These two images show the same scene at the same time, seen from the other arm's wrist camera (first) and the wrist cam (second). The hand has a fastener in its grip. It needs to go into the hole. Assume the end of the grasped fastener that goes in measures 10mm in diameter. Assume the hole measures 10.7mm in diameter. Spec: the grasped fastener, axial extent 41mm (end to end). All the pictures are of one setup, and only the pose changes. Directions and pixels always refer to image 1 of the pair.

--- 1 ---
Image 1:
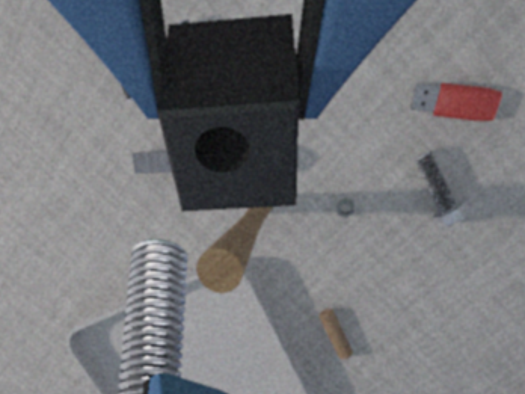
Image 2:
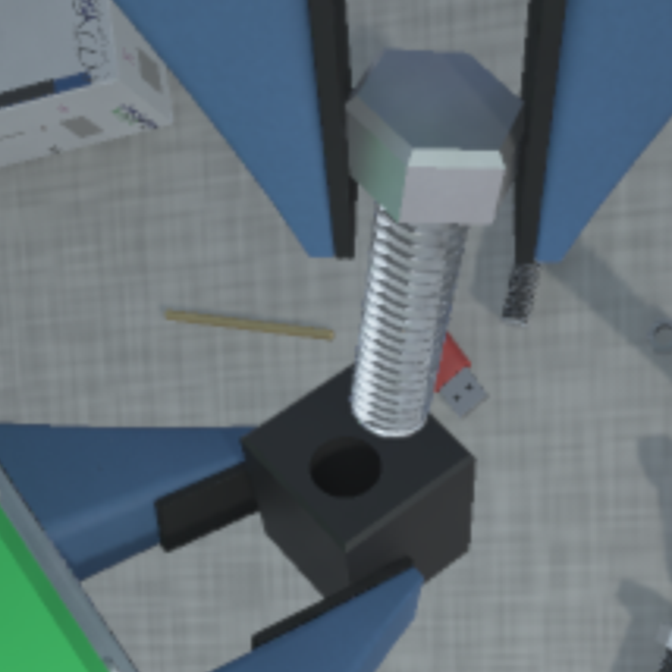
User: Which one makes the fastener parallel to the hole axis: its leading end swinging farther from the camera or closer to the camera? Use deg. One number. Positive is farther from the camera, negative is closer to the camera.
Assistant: 10.1
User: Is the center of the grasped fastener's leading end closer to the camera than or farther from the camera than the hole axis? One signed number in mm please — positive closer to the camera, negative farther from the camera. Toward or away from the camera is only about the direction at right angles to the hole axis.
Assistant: -3.0
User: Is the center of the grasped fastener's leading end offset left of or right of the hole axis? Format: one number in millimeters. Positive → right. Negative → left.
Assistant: -9.9
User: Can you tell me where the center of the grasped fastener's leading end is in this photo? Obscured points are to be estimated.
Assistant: (160, 253)
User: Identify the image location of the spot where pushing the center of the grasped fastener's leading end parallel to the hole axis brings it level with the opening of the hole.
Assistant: (170, 158)
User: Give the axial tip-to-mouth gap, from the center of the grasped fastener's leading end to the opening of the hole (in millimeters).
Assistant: 23.7 mm

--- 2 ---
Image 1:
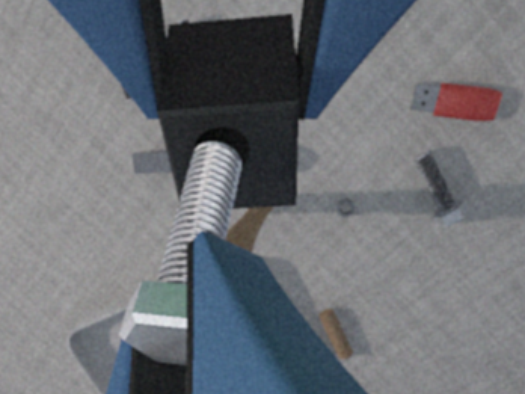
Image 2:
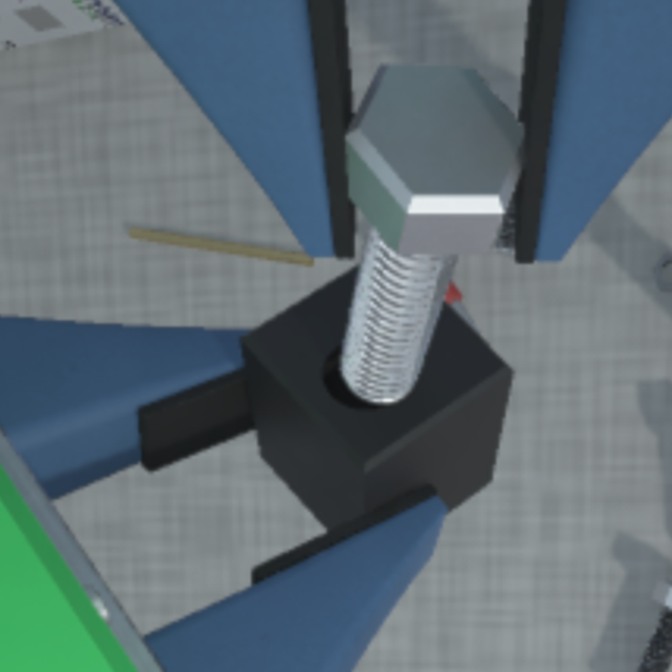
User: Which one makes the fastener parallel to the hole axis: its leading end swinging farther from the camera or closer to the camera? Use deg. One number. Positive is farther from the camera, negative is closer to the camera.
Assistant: 3.9
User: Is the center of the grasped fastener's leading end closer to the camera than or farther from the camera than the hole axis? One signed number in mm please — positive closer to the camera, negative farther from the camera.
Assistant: -1.6
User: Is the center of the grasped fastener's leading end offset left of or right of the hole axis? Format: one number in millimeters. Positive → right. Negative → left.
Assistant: -0.8
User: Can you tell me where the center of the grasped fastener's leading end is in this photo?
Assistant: (217, 160)
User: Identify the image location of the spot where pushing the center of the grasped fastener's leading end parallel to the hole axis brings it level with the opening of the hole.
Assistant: (217, 157)
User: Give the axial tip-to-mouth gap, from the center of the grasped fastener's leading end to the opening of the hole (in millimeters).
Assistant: 0.9 mm
